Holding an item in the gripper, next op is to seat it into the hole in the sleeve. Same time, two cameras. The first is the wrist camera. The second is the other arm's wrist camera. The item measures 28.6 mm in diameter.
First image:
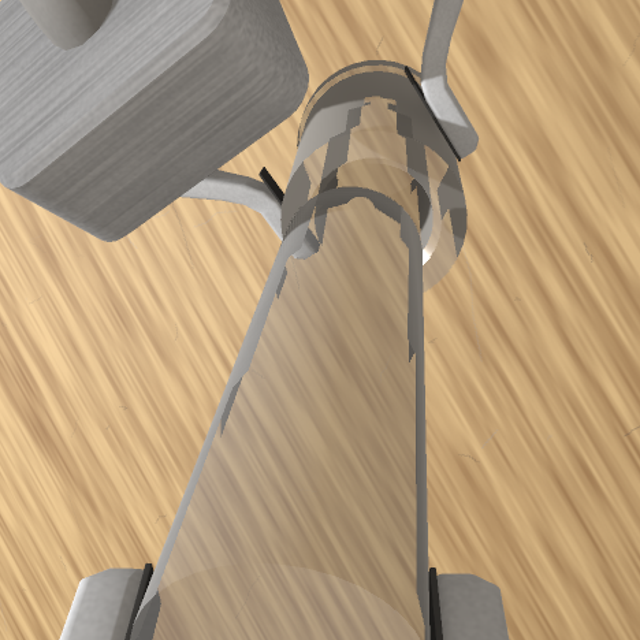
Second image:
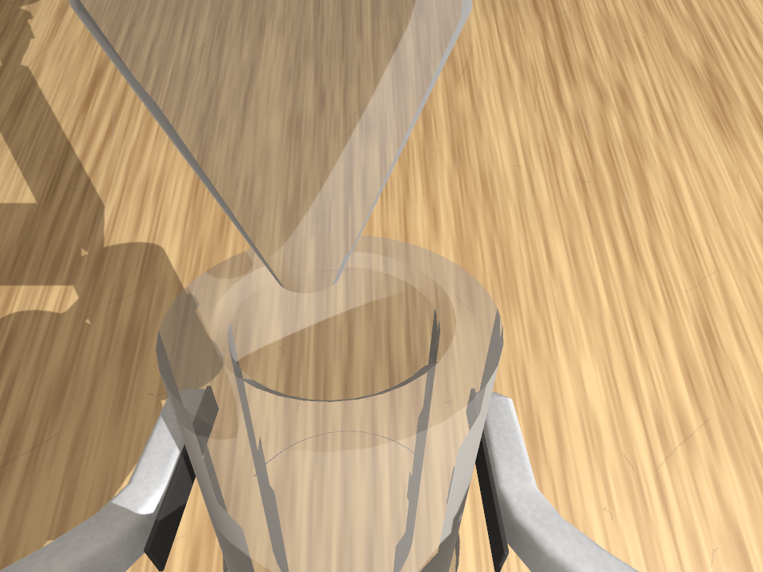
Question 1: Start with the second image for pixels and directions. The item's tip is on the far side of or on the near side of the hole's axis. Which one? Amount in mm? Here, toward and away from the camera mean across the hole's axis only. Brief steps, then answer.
The second image: tip at [308, 273], hole at [335, 309]
The first image: tip at [360, 211], hole at [373, 224]
Let g be the gap along the axis, d the offset away from the second image's camera, and s the offset to the right in the second image
s ≈ -3.2 mm
In the second image it looks 4.1 mm out along the axis: 0.8 g + 0.6 d + 0.02 s = 4.1
In the first image it looks -3.3 mm across the axis (right is positive): 0.69 d - 0.73 s = -3.3
Solving: g = 11.3 mm, d = -8.2 mm
So: near side, 8.2 mm
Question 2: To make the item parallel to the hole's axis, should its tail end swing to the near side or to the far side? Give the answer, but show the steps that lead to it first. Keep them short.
If it were straight, the item would be seen about 58° from end-on
It's seen about 55° from end-on
Its tail end leans 58 - 55 = 3° to the near side, so its tip points to the far side
So: far side
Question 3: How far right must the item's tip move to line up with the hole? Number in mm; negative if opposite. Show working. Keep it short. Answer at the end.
Tip at [308, 273], hole at [335, 309]
Gap along the axis ≈ 11.2 mm
Pushed straight in, it lands at [314, 348]
Its miss has a component of 23.7 px left
Scale that way ≈ 7.51 px/mm
Offset = 23.7 / 7.51 = 3.2 mm
So: +3.2
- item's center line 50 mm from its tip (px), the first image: [342, 308]
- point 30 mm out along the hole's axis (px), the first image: [371, 280]
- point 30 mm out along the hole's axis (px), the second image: [327, 79]
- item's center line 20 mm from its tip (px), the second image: [291, 82]
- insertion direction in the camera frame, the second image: [-0.03, 0.83, 0.56]
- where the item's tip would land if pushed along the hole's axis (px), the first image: [361, 193]
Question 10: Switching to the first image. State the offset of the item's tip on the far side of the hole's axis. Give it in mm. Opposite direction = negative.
-7.9
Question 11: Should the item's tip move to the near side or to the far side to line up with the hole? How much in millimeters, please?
far side, 7.9 mm
